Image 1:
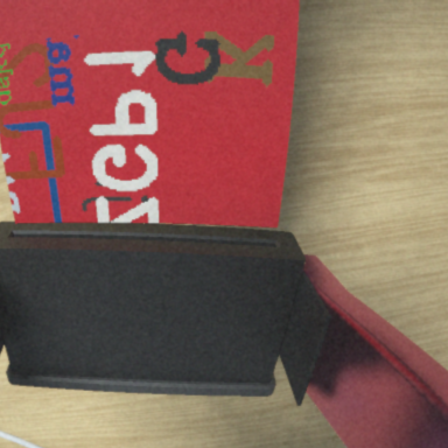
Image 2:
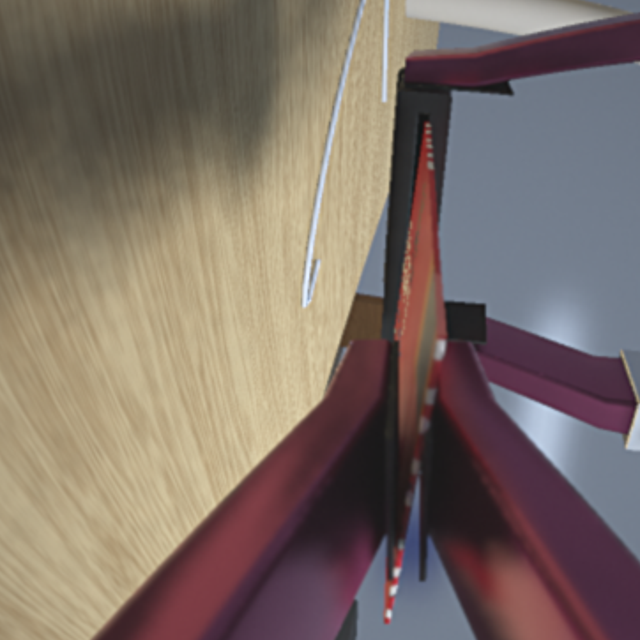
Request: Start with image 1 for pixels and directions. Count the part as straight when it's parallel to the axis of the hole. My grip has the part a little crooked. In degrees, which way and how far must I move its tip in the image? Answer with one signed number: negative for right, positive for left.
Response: 3°
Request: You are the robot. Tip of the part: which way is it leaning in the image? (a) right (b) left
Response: a
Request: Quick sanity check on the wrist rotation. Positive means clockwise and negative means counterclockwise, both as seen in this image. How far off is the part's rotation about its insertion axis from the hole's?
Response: 3°
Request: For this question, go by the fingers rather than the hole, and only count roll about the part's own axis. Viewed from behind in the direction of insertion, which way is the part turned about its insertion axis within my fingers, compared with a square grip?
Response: Clockwise
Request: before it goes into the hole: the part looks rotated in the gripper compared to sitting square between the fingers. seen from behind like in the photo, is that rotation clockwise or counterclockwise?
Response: clockwise
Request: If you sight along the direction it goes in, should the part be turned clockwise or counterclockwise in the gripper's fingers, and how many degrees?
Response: Counterclockwise, 7 degrees
